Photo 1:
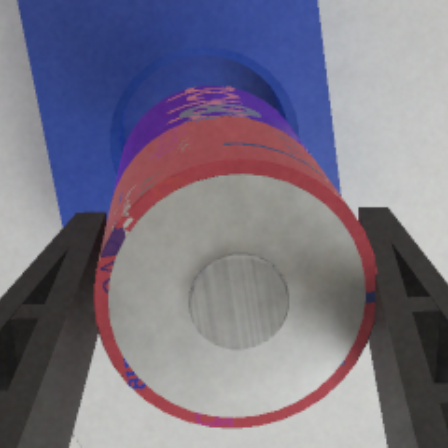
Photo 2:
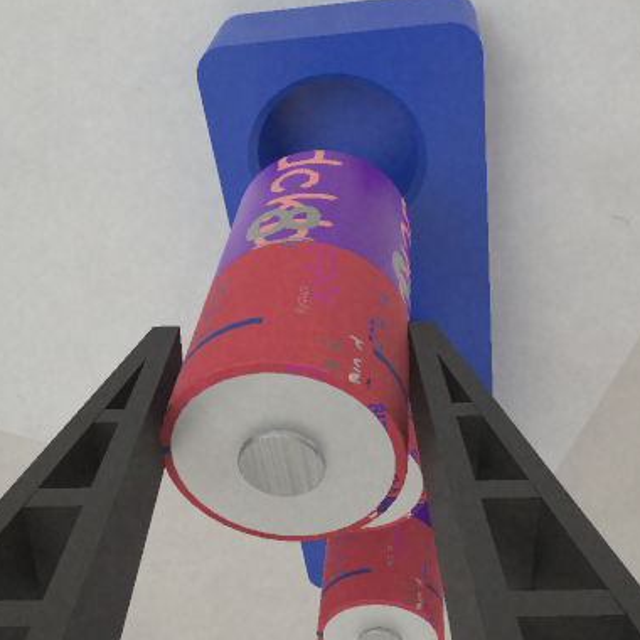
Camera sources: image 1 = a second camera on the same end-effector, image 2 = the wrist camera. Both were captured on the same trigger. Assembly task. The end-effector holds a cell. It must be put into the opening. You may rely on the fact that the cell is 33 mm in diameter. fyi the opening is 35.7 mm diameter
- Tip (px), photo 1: [212, 177]
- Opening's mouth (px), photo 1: [205, 142]
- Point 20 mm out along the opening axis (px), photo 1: [209, 162]
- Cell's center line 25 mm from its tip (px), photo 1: [220, 215]
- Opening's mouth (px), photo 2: [336, 160]
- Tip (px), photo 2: [323, 229]
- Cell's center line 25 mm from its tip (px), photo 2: [310, 304]
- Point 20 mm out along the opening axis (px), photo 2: [328, 203]
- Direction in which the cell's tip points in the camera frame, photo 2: [0.09, -0.57, 0.82]
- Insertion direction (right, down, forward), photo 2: [0.09, -0.57, 0.82]
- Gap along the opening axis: 31.0 mm
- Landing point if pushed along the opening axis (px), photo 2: [336, 159]
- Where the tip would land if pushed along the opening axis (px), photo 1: [205, 143]
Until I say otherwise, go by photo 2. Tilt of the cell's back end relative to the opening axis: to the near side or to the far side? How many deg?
0°
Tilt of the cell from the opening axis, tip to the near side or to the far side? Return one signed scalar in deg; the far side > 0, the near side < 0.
0
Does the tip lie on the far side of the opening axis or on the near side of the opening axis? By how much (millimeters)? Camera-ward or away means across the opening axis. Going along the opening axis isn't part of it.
0.3 mm to the near side
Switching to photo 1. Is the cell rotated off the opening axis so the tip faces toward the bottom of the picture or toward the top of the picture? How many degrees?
0°
